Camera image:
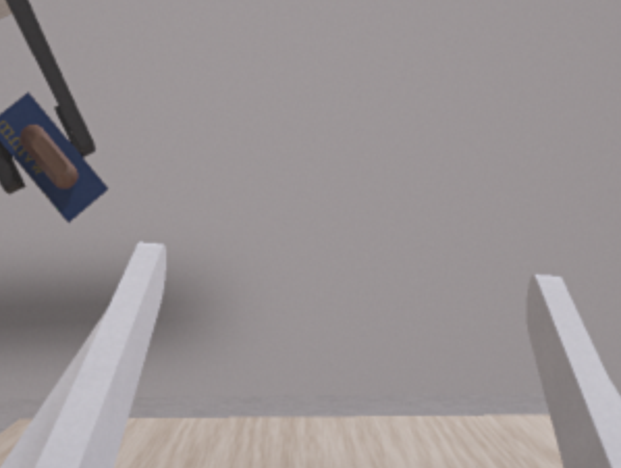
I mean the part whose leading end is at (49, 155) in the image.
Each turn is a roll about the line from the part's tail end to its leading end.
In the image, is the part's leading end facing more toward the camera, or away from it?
Toward
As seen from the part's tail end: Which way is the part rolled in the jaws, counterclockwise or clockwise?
Clockwise
